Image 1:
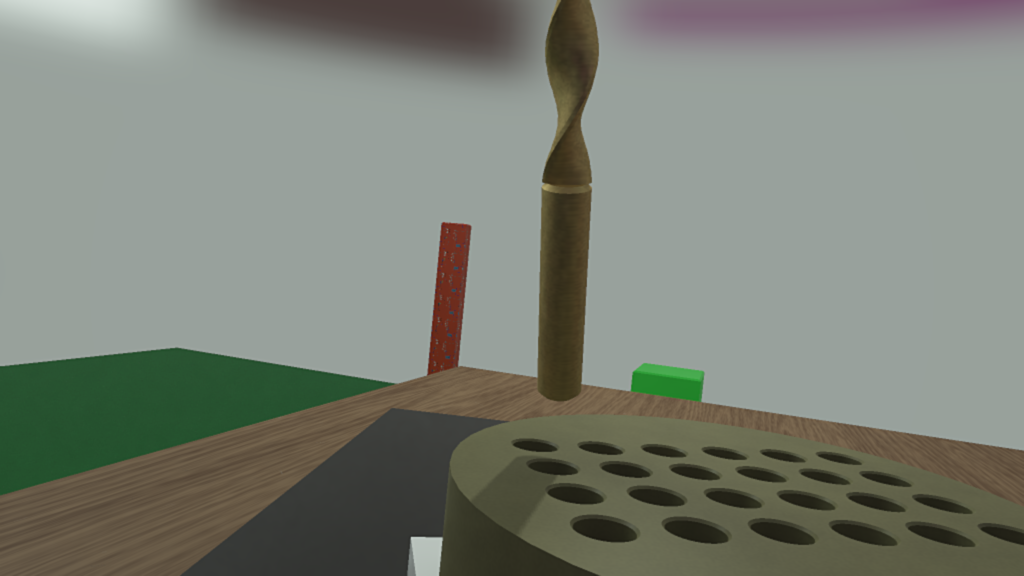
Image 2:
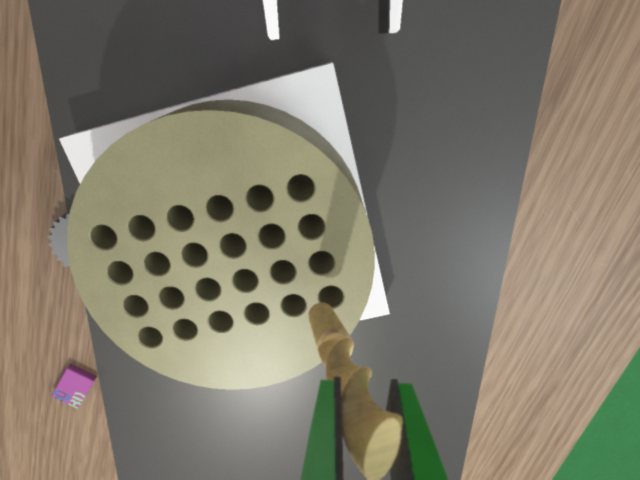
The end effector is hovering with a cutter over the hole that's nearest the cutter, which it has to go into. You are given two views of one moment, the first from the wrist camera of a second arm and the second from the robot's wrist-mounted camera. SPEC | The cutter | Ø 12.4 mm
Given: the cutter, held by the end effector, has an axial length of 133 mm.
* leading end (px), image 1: x=559, y=391
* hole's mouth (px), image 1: x=535, y=445
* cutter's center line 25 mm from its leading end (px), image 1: x=562, y=310
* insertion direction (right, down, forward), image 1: [-0.10, 0.99, 0.03]
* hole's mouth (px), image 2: x=331, y=297
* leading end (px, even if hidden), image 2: x=321, y=315
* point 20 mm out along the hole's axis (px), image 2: x=332, y=318
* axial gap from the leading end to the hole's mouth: 15.4 mm
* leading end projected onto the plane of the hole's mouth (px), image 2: x=320, y=298
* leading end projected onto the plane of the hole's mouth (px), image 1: x=553, y=446
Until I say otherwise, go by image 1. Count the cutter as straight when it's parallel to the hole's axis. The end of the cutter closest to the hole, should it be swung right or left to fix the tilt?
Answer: It should be swung left.
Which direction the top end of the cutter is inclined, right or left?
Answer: It is inclined to the left.
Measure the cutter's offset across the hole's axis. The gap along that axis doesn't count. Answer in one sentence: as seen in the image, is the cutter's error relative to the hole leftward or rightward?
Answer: Its error is rightward.
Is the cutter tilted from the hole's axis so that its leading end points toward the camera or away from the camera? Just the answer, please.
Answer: away
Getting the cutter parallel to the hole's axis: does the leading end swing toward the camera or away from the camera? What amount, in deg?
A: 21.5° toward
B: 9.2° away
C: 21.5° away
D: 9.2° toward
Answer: A
